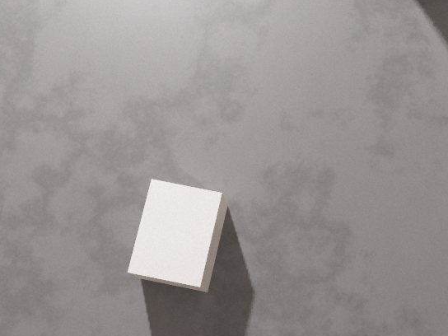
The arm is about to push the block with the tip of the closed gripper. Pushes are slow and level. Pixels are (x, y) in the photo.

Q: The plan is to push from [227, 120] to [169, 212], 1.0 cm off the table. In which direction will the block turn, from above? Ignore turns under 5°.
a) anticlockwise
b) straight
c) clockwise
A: a

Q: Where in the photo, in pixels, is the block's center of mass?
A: [180, 236]

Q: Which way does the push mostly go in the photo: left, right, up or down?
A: down
